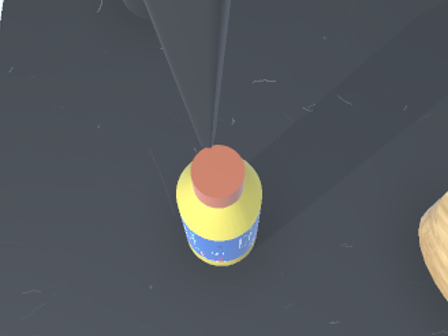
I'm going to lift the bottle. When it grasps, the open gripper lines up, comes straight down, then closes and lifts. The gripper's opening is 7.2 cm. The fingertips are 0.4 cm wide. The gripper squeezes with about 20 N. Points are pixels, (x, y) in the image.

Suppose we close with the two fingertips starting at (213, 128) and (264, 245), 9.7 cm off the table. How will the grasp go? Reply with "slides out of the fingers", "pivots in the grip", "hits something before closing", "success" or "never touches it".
slides out of the fingers
